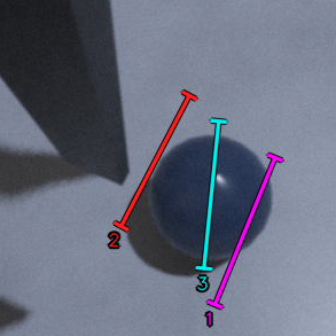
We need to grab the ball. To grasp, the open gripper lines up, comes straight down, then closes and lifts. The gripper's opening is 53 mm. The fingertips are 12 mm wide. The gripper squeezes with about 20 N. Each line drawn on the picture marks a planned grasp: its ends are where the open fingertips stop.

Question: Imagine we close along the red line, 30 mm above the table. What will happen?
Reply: It slips out as the fingers close.
